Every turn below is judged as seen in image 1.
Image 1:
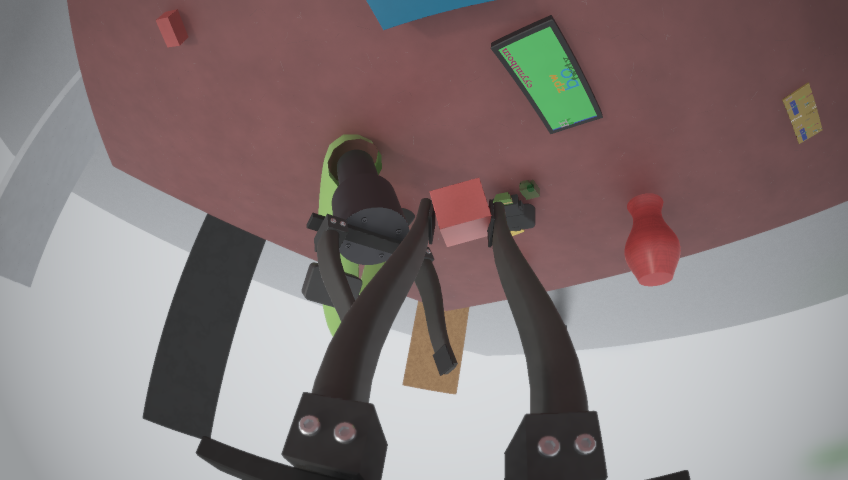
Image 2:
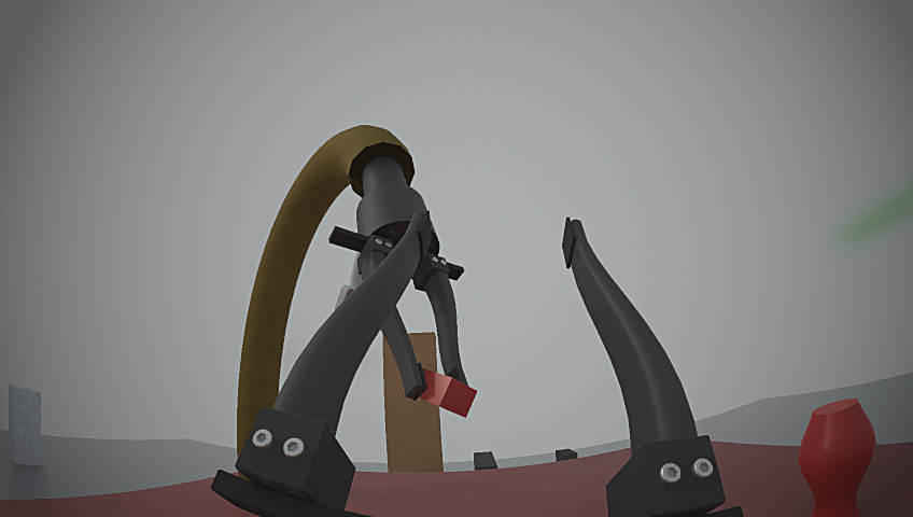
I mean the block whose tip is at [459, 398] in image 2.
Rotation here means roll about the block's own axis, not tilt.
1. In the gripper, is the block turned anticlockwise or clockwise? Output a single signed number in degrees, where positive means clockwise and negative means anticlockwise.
-18
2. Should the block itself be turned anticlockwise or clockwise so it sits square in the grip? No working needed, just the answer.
clockwise
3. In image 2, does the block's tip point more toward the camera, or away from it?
toward
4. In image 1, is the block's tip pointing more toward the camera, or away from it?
away
